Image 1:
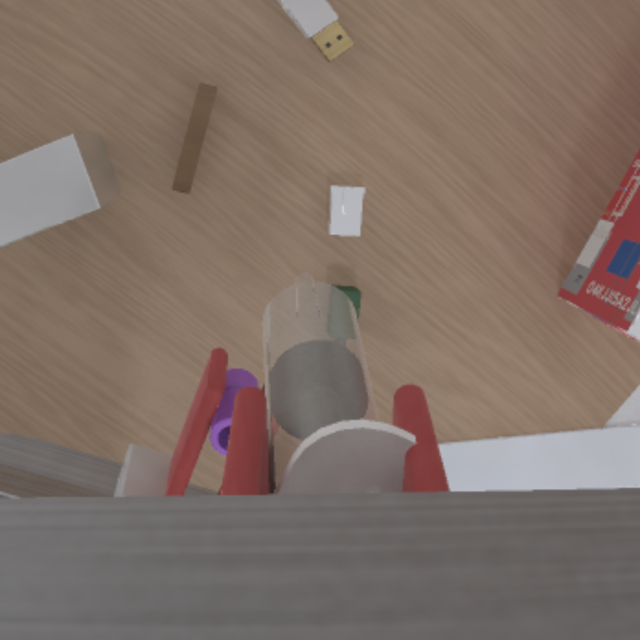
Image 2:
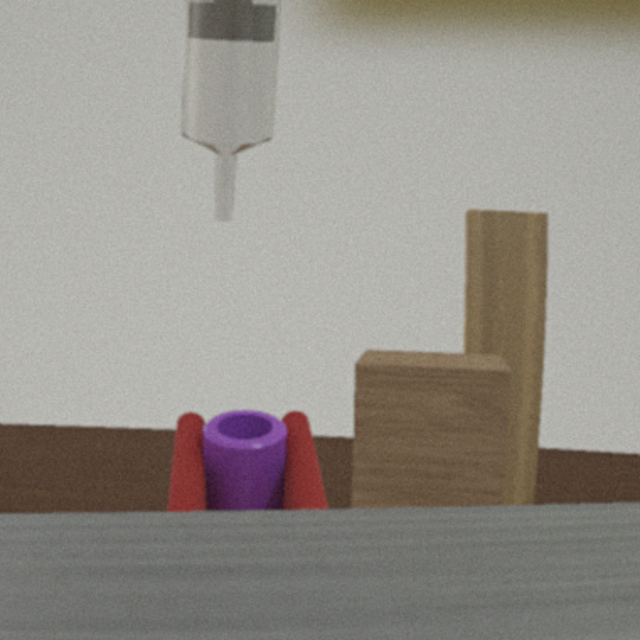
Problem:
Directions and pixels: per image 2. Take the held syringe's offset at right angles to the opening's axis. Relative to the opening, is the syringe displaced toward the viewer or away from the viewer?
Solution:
Away from the viewer
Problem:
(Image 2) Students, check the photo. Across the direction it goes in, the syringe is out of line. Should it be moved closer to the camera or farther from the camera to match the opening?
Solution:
Closer
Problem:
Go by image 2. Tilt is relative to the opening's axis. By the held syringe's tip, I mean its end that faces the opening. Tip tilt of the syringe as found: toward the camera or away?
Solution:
As found, the tip is tilted 4° away from the camera.
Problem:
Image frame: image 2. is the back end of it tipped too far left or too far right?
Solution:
right
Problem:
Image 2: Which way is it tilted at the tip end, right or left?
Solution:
left
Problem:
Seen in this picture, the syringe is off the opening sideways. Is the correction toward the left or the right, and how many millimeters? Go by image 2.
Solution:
Toward the right, 2.8 mm
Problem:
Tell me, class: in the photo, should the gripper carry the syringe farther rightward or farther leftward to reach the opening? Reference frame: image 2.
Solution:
It should carry it farther rightward.
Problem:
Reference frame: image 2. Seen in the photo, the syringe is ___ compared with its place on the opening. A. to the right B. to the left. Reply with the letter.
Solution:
B
